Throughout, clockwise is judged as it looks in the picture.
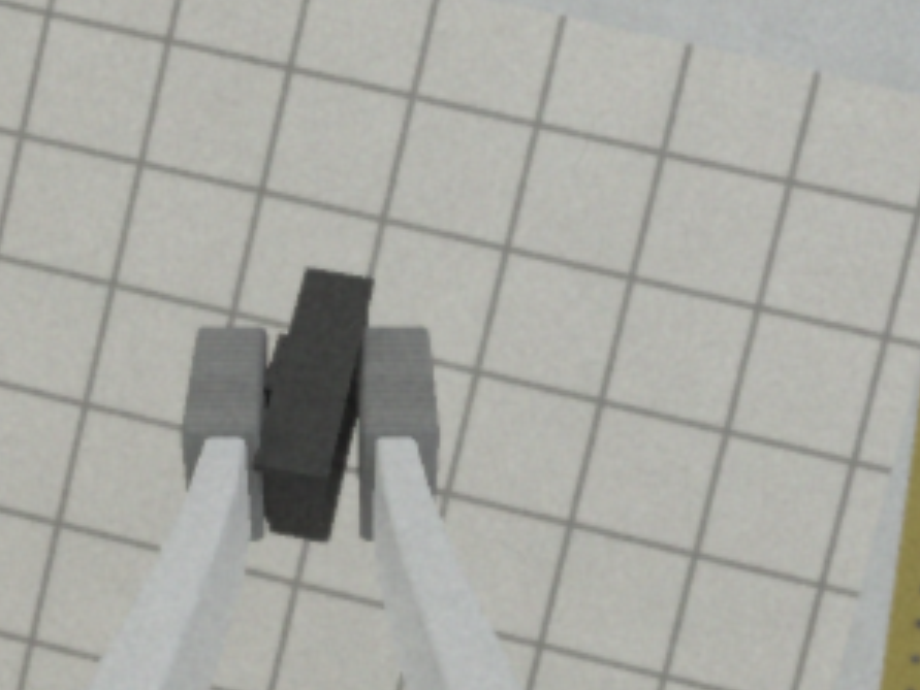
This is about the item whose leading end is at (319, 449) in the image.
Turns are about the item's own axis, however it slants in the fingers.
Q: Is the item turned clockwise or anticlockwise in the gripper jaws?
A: clockwise
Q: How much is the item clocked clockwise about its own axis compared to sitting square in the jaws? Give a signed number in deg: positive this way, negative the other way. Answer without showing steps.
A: 11.8
